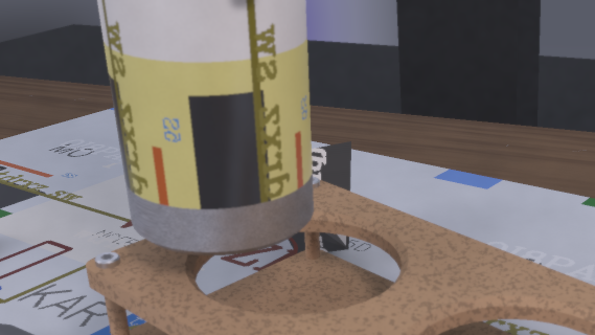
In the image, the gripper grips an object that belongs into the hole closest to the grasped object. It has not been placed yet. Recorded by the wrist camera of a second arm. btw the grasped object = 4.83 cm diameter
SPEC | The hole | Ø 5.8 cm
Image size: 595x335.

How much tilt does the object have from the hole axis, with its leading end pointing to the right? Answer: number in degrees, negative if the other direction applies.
0

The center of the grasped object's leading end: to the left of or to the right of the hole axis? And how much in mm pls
Left, 19 mm
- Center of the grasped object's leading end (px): (225, 218)
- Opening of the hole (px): (298, 257)
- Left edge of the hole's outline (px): (192, 264)
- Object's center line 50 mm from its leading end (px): (207, 34)
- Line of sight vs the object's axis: 65°
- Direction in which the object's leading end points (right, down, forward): [-0.04, 0.87, 0.49]
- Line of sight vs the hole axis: 62°
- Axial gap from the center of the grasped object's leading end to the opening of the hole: 12 mm
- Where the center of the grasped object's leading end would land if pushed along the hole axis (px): (228, 256)
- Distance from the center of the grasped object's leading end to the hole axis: 20 mm
